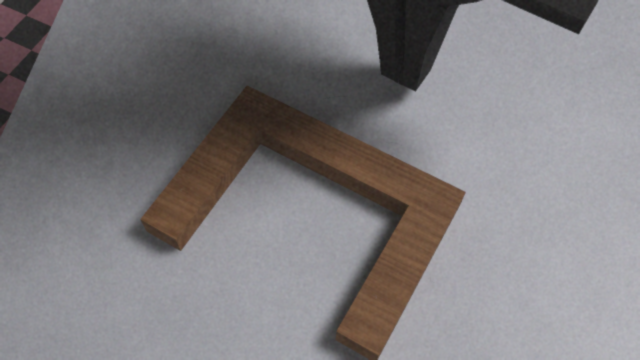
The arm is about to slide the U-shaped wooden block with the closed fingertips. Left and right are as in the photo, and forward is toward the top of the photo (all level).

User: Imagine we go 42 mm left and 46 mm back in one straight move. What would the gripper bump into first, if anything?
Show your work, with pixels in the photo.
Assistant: Path of the gripper's tip: (405, 73) to (307, 164)
Height above the table: 6 mm to 6 mm
After 37 mm, a finger hits the U-shaped wooden block at (359, 141).
Answer: The U-shaped wooden block
